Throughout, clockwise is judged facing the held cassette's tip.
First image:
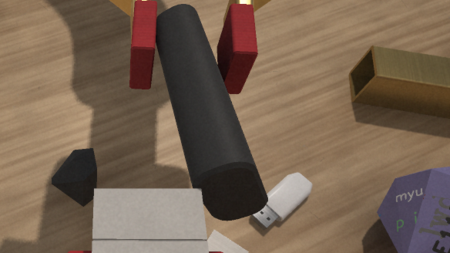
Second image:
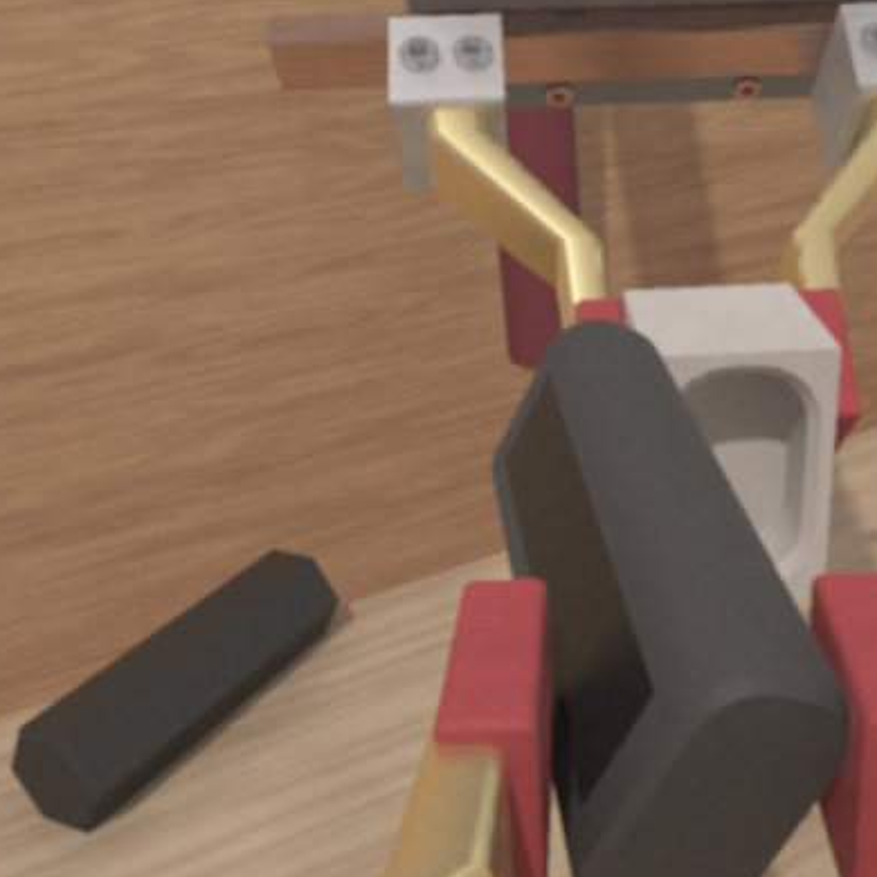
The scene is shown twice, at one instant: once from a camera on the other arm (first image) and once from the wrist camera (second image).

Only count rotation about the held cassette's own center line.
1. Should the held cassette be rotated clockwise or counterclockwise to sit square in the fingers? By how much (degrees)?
28 degrees clockwise

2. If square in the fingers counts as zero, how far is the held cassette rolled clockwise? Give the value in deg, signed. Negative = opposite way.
-28
